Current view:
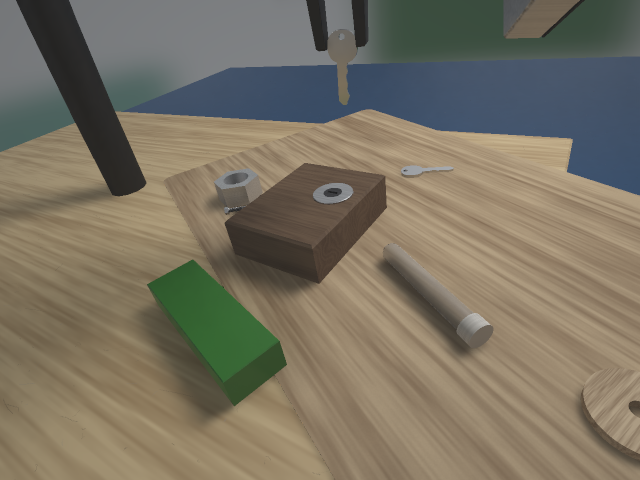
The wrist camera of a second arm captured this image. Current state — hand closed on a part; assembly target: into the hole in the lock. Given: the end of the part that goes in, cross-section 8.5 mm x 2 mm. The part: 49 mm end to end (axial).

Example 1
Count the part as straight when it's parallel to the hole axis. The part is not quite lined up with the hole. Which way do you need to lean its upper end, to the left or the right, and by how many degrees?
To the left, 3°

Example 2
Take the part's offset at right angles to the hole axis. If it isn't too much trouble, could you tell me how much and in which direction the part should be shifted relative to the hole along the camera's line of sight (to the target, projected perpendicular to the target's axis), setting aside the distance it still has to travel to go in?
24 mm toward the camera

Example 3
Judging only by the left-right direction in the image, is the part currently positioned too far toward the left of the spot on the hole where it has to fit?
No
